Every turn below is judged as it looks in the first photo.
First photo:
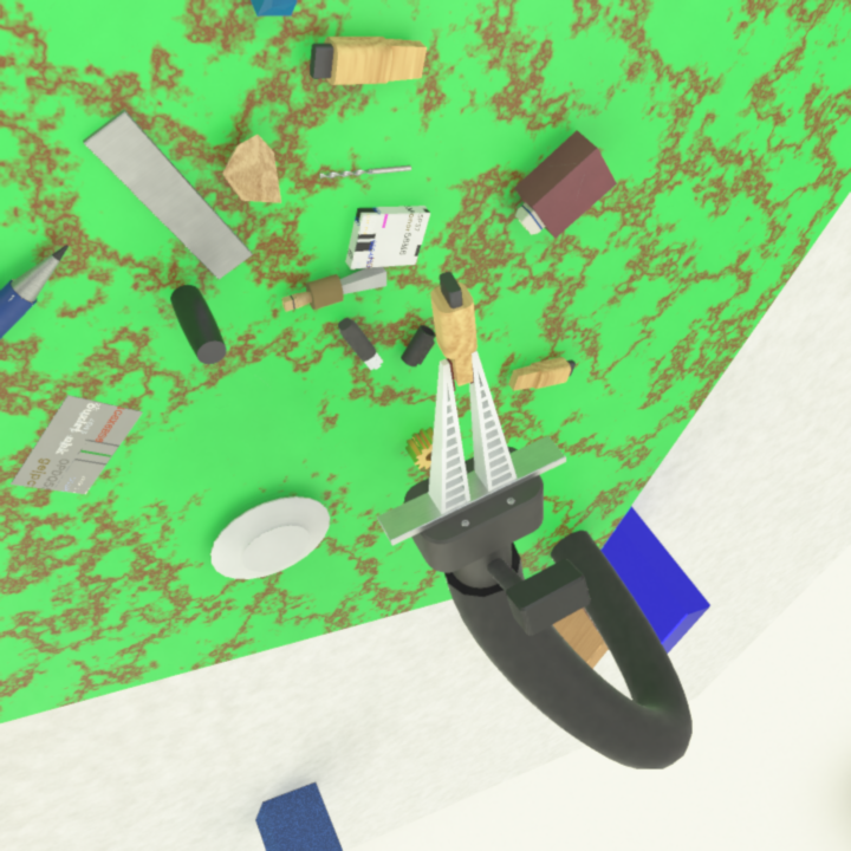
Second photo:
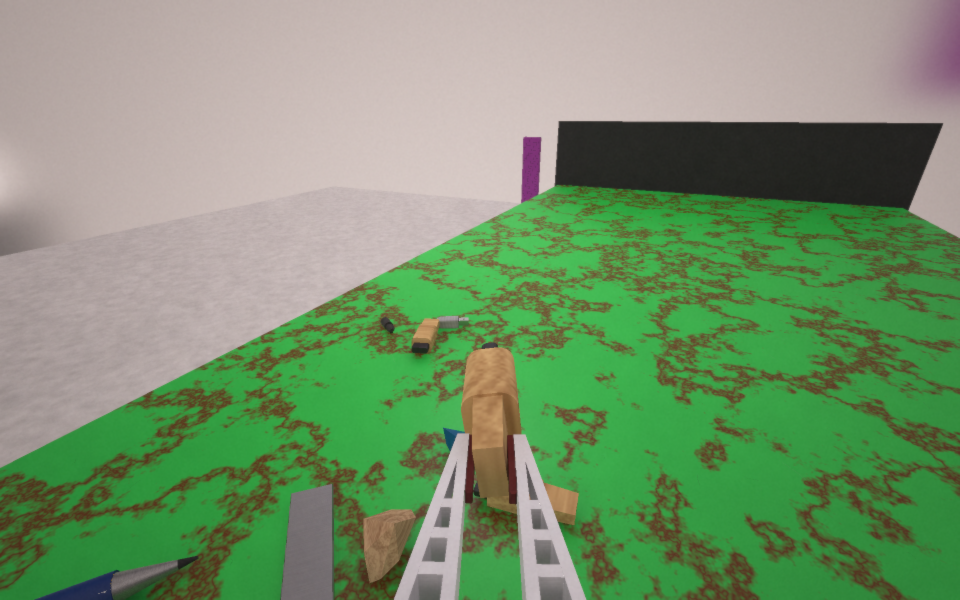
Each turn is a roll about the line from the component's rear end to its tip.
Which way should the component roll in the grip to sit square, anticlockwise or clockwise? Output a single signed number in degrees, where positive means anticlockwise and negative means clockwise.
8

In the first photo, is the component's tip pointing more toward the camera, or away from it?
Toward
